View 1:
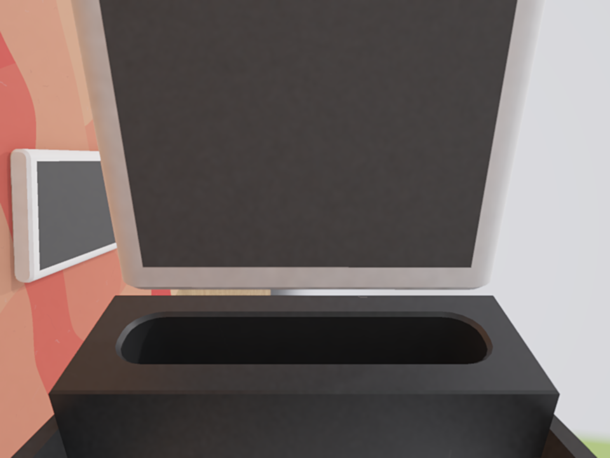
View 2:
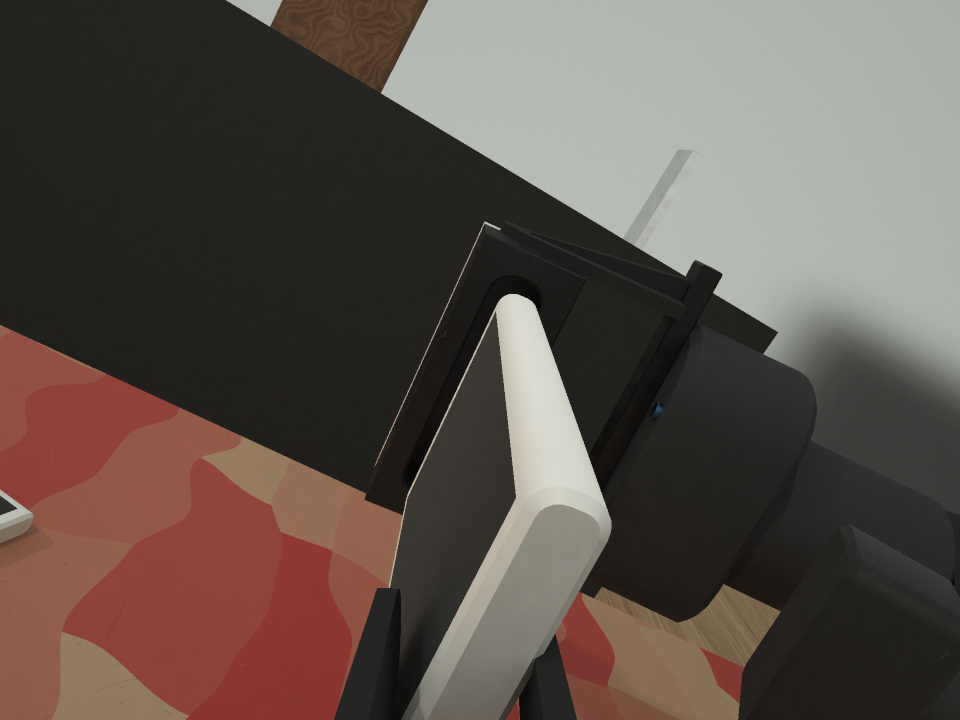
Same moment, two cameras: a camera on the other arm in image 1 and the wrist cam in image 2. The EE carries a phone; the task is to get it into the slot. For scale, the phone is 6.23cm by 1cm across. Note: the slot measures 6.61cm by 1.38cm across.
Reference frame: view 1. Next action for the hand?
It's lined up and straight, so slide it straight in.
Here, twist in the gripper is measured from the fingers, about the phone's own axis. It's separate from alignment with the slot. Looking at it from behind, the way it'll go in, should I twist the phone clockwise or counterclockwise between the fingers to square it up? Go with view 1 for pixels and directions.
counterclockwise
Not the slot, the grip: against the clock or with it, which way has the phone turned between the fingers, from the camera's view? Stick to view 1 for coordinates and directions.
with
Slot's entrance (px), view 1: (304, 335)
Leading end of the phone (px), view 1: (306, 278)
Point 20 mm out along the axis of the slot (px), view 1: (304, 237)
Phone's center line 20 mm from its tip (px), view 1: (307, 167)
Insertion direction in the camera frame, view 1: [0.00, 0.91, 0.42]
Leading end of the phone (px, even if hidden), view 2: (469, 408)
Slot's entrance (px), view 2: (470, 394)
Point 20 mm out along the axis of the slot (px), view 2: (469, 423)
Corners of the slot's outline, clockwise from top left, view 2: (499, 270), (549, 293), (444, 507), (397, 488)
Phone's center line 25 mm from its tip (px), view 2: (468, 450)
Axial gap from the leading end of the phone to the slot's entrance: 11.9 mm
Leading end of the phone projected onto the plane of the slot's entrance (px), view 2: (469, 392)
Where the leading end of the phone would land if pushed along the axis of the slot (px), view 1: (306, 334)
